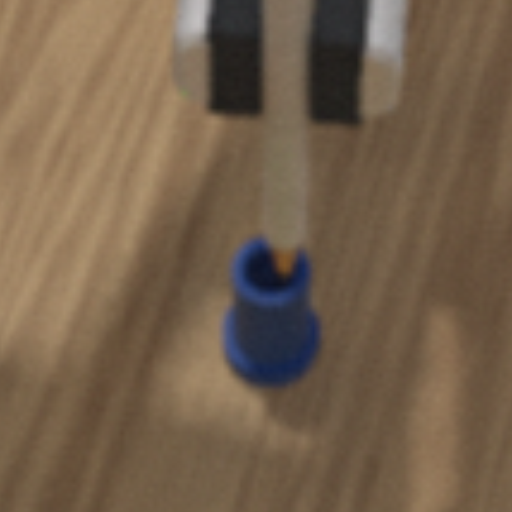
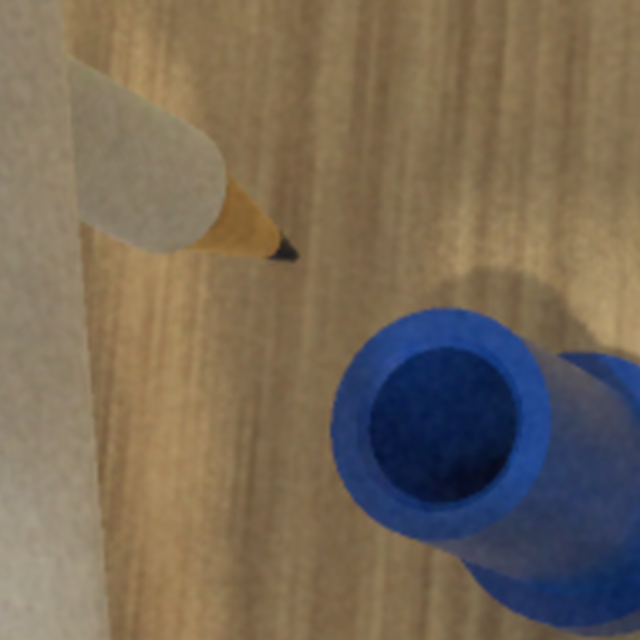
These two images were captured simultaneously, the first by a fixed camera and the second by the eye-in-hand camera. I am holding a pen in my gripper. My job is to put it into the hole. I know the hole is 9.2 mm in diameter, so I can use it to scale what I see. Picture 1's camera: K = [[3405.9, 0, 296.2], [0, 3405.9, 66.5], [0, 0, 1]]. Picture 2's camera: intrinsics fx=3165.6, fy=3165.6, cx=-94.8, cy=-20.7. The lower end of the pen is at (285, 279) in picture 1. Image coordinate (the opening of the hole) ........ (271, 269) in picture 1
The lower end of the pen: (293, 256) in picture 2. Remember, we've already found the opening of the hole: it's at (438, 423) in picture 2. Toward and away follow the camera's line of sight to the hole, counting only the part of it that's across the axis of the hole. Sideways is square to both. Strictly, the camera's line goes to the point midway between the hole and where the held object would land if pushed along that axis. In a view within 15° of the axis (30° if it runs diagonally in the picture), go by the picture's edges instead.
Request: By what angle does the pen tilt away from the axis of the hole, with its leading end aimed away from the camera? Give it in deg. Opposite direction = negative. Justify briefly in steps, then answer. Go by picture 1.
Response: If it were straight, the pen would be seen about 29° from end-on
It's seen about 29° from end-on
Its back end leans 29 - 29 = 0°
So: 0
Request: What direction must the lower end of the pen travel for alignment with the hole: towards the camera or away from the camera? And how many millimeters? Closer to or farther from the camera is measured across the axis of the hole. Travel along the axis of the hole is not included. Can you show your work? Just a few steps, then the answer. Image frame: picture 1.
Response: Picture 1: leading end at (285, 279), hole at (271, 269)
Picture 2: leading end at (293, 256), hole at (438, 423)
Let g be the gap along the axis, d the offset away from picture 1's camera, and s the offset to the right in picture 1
s ≈ 2.4 mm
In picture 1 it looks -1.6 mm out along the axis: 0.48 g + 0.88 d = -1.6
In picture 2 it looks 11.2 mm out along the axis: 0.41 g - 0.57 d + 0.71 s = 11.2
Solving: g = 11.7 mm, d = -8.2 mm
So: Away, 8.2 mm
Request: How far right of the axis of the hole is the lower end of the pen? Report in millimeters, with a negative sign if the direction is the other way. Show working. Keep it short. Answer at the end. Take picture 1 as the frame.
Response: Leading end at (285, 279), hole at (271, 269)
Gap along the axis ≈ 11.7 mm
Pushed straight in, it lands at (284, 312)
Its miss has a component of 13.9 px right
Scale that way ≈ 5.8 px/mm
Offset = 13.9 / 5.8 = 2.4 mm
So: 2.4
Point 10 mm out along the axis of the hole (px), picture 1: (271, 241)
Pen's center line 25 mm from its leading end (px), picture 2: (87, 146)
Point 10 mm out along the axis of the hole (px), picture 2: (370, 390)
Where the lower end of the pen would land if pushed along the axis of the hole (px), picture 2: (375, 299)
